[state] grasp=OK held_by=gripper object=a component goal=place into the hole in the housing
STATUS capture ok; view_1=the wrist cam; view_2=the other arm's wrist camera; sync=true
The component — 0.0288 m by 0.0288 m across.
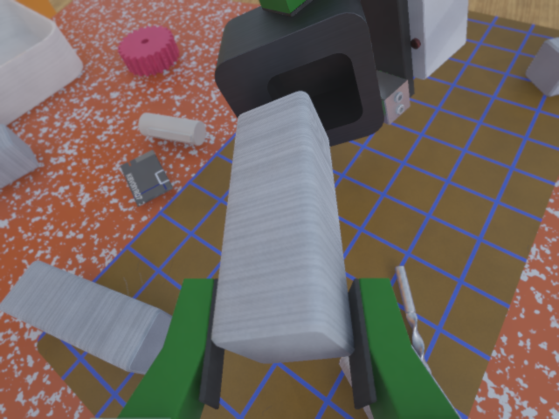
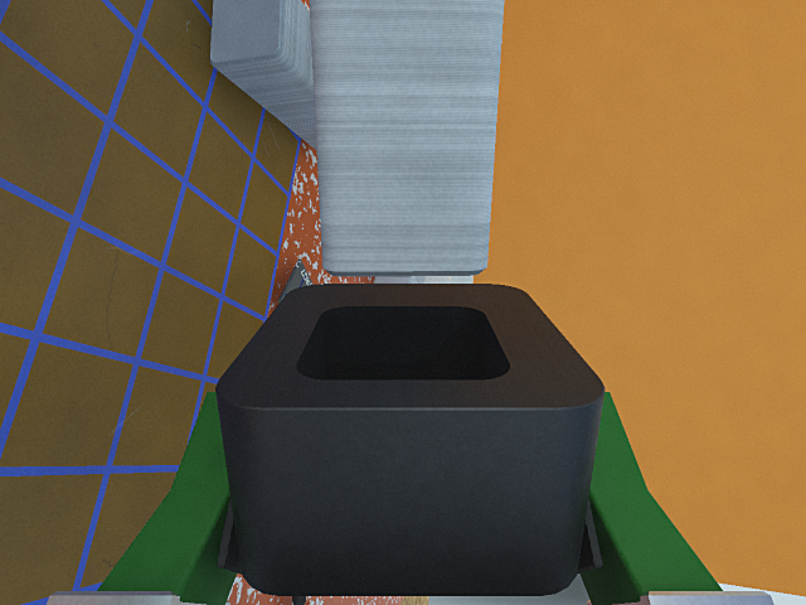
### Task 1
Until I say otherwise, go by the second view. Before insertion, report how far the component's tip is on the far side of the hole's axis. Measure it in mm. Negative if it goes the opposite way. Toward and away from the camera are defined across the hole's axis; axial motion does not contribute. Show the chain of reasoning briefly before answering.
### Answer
The second view: leading end at (402, 258), hole at (403, 336)
The first view: leading end at (284, 129), hole at (316, 100)
Let g be the gap along the axis, d the offset away from the second view's camera, and s the offset to the right in the second view
s ≈ -0.2 mm
In the second view it looks 15.3 mm out along the axis: 0.92 g + 0.38 d = 15.3
In the first view it looks -13.7 mm across the axis (right is positive): -0.98 d - 0.2 s = -13.7
Solving: g = 10.8 mm, d = 14.0 mm
So: 14.0
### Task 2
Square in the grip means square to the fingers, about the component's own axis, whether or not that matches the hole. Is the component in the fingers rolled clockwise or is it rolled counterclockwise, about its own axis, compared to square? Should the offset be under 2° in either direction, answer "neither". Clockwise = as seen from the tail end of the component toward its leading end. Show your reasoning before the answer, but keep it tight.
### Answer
Across its leading end, its midline runs from (335, 259) to (468, 258)
Square in the fingers, that would run from (343, 253) to (467, 265)
So it's rolled about 25° counterclockwise
So: Counterclockwise
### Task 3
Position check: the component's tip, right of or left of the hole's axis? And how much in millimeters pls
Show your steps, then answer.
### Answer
Leading end at (402, 258), hole at (403, 336)
Gap along the axis ≈ 10.7 mm
Pushed straight in, it lands at (402, 310)
Its miss has a component of 0.9 px left
Scale that way ≈ 5.24 px/mm
Offset = 0.9 / 5.24 = 0.2 mm
So: Left, 0.2 mm
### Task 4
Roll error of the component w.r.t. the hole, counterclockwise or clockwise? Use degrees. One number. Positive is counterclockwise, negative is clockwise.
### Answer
3
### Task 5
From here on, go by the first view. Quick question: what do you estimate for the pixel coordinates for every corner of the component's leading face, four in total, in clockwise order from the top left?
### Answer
(238, 116), (303, 90), (327, 141), (269, 160)
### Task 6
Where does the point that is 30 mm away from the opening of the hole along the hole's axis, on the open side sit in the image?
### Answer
(322, 154)
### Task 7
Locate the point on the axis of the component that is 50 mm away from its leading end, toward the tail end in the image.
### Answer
(285, 238)
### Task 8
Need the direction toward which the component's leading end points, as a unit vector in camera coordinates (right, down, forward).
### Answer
[0.00, -0.81, 0.58]
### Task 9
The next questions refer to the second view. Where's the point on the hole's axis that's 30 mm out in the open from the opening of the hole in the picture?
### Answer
(403, 158)
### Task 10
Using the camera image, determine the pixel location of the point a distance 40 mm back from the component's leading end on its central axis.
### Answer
(403, 29)
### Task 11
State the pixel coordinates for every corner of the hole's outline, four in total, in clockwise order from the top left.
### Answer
(324, 306), (481, 306), (517, 380), (288, 380)
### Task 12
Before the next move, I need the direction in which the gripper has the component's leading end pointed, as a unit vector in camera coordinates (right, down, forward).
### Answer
[-0.01, 0.95, 0.32]
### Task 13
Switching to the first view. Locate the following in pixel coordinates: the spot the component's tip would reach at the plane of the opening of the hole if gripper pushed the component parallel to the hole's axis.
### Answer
(284, 111)
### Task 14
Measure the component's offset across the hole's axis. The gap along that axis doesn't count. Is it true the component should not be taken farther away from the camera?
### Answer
Yes
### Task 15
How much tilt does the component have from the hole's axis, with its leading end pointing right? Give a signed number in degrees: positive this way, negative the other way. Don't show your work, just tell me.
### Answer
0
